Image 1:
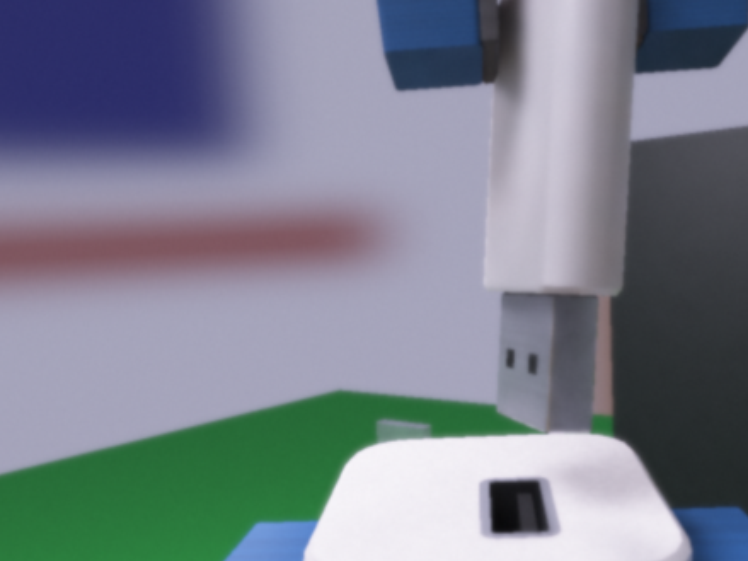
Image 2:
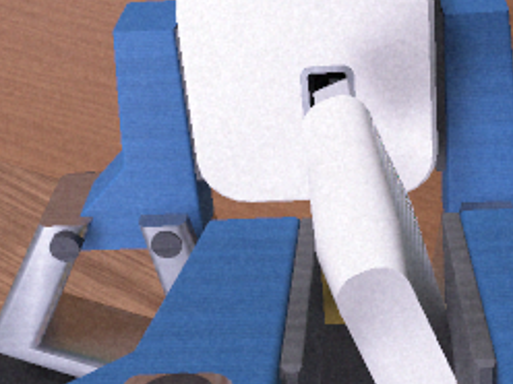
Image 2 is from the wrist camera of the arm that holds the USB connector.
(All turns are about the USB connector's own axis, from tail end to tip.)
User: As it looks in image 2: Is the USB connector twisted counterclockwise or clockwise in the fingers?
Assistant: Counterclockwise

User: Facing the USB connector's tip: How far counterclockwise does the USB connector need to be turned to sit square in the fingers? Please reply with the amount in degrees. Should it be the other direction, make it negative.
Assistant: 20

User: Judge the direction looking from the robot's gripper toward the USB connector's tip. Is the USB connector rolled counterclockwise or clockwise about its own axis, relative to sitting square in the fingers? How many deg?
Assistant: Counterclockwise, 20 degrees

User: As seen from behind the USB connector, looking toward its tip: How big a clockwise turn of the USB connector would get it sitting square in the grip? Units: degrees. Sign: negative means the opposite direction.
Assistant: 20
